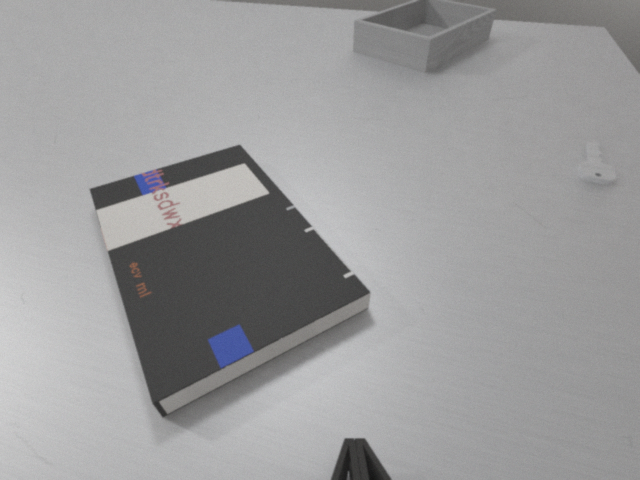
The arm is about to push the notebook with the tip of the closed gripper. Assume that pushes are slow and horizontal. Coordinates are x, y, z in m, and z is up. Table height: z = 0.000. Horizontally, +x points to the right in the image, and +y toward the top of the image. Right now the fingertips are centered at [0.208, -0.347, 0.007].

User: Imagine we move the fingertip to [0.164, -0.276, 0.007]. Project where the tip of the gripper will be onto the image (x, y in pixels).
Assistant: [250, 281]

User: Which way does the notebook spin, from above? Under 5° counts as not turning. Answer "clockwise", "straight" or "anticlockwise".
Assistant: straight

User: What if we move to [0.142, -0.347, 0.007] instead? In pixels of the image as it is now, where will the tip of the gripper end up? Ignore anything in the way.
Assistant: [155, 450]

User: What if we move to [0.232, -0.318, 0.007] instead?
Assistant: [411, 365]
